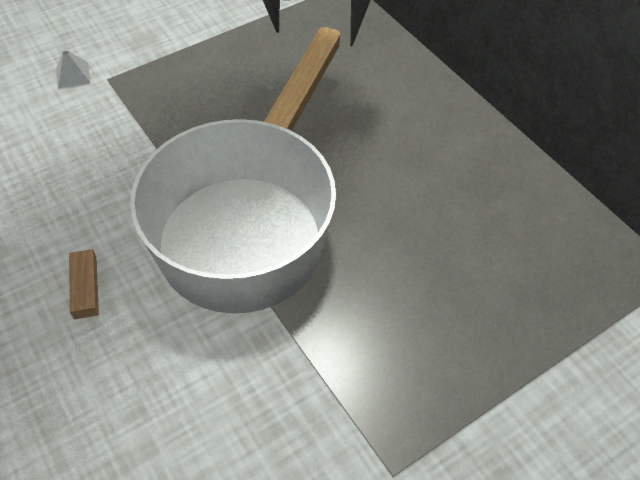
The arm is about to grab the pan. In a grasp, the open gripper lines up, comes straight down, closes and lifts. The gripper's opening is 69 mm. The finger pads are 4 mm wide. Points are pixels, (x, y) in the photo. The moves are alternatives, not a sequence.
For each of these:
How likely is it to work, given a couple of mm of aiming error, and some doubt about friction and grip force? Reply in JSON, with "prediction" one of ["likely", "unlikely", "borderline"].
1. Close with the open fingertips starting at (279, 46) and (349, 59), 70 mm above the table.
{"prediction": "unlikely"}
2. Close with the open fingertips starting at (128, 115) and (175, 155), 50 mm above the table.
{"prediction": "unlikely"}
